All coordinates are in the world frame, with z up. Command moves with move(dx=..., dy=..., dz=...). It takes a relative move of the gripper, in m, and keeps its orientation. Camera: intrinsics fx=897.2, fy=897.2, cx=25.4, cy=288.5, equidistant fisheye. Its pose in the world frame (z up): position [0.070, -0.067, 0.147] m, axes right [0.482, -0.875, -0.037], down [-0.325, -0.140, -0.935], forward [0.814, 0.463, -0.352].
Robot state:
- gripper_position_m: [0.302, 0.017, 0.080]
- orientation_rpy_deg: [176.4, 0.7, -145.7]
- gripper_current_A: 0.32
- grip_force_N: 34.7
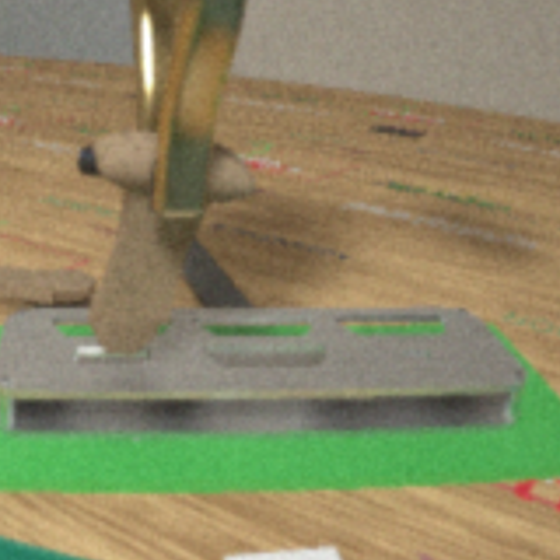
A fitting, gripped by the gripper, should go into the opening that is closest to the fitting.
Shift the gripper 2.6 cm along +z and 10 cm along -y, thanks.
move(dx=0.000, dy=-0.100, dz=0.026)
